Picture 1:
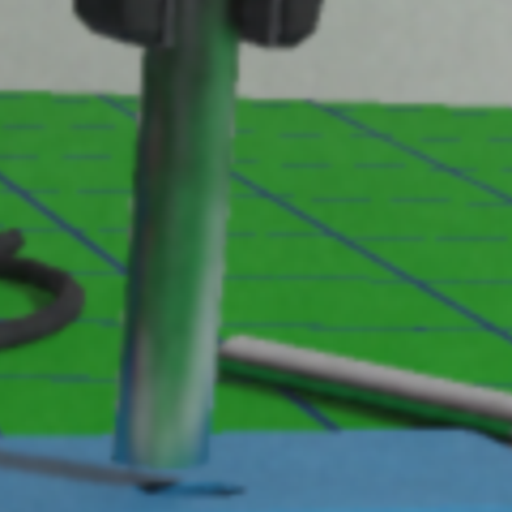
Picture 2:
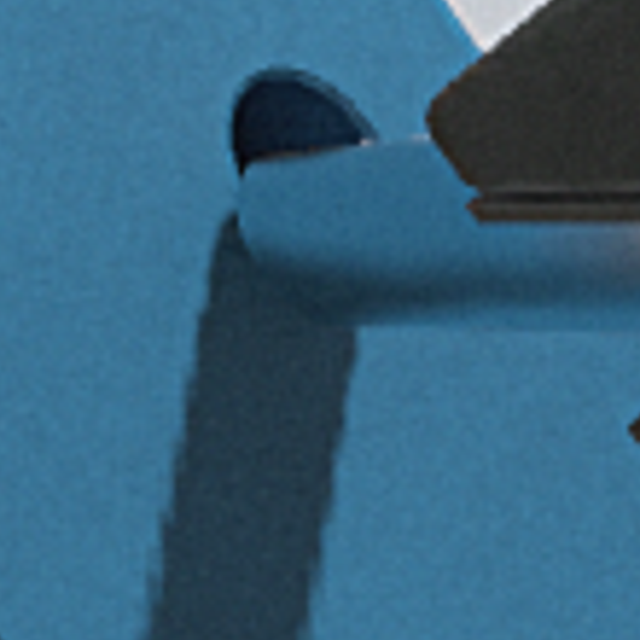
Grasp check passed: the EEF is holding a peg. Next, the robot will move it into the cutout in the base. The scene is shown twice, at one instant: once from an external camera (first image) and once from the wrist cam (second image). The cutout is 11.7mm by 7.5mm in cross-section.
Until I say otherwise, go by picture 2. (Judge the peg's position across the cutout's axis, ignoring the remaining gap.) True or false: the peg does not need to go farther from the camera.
False

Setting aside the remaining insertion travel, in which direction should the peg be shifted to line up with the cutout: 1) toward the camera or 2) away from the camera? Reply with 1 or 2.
2

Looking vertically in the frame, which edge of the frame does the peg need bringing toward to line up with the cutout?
The top edge
